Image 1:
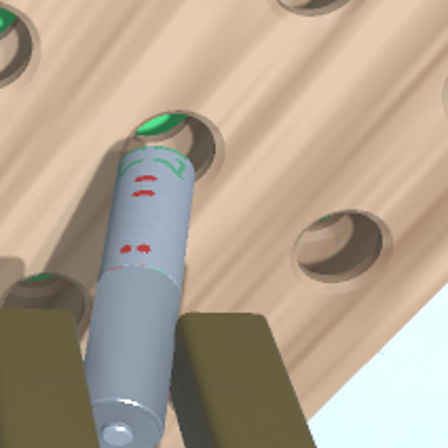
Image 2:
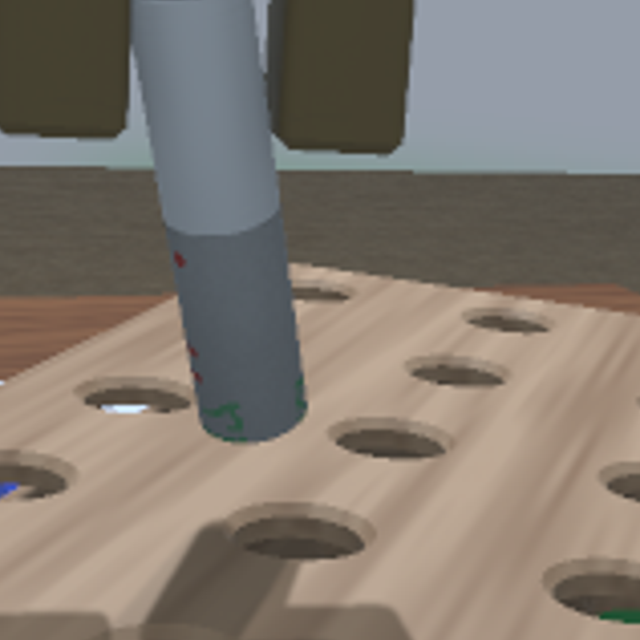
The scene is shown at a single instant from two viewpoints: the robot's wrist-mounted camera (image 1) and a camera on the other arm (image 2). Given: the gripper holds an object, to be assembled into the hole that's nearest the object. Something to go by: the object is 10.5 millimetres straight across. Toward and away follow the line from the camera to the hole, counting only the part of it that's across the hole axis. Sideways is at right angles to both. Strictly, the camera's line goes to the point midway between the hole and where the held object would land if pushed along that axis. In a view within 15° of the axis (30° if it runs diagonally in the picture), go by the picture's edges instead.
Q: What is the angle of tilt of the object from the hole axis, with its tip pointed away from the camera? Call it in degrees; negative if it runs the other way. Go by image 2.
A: 17
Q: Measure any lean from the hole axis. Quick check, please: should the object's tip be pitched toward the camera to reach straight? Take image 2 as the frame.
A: Yes
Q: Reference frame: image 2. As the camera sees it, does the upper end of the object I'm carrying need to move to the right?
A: Yes
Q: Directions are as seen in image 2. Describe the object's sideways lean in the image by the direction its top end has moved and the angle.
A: Left, 10°
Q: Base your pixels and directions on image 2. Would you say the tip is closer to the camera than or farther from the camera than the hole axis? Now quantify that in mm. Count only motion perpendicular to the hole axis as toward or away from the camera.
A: 3 mm farther
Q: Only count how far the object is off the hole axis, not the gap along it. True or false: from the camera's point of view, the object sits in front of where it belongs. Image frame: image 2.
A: False
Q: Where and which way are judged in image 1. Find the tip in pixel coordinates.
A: x=155, y=172
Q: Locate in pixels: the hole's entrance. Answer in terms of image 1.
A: x=172, y=157
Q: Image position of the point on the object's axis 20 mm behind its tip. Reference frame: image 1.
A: x=140, y=279
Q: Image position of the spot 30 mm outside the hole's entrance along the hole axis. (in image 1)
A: x=213, y=273
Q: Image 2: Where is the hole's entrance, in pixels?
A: x=299, y=529
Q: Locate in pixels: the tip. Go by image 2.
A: x=254, y=415
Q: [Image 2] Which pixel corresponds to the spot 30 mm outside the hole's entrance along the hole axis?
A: x=321, y=228
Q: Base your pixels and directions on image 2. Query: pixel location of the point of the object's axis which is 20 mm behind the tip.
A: x=225, y=233
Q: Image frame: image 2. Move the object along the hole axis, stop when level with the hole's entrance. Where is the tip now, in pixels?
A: x=248, y=516
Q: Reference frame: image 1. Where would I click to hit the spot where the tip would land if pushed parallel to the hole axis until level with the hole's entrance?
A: x=143, y=135
